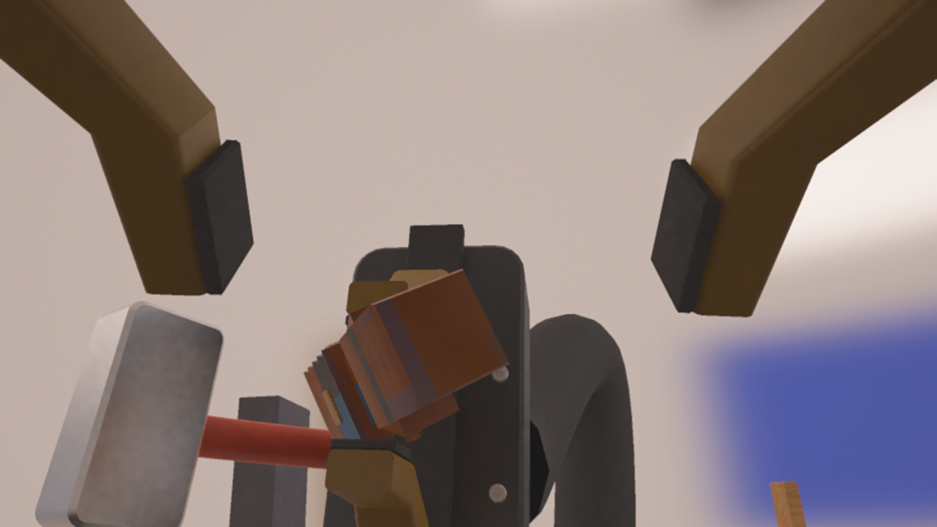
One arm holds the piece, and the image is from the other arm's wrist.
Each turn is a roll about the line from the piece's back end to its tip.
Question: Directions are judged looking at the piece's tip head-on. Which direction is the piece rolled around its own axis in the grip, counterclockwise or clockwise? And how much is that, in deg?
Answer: 31° counterclockwise
